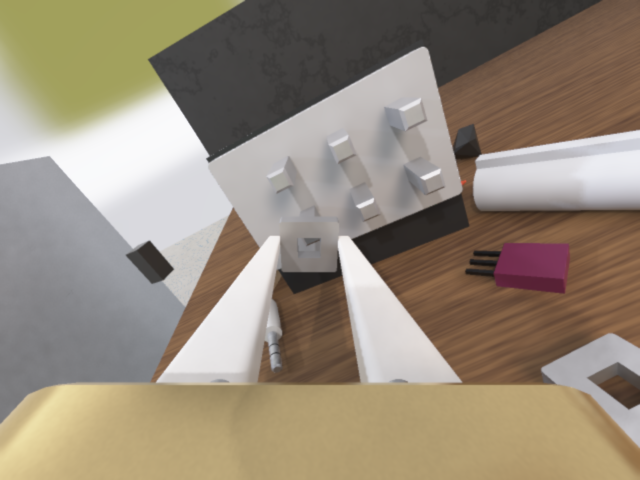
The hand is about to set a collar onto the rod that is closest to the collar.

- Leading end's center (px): (309, 241)
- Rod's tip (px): (310, 236)
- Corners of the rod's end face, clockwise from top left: (301, 234), (313, 228), (318, 239), (307, 244)
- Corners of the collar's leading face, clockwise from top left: (280, 216), (337, 216), (335, 264), (282, 264)
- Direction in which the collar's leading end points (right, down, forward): [0.00, -0.47, 0.88]
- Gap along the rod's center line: 6.4 mm
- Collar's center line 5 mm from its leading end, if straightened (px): (308, 246)
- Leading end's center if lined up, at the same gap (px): (309, 242)
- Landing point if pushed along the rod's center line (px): (309, 235)
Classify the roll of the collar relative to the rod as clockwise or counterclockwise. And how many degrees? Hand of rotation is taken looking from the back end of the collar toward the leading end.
Clockwise, 26°
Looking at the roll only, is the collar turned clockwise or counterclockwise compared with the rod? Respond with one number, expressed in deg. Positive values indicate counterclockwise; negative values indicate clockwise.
-26
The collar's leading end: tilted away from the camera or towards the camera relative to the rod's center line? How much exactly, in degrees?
0°
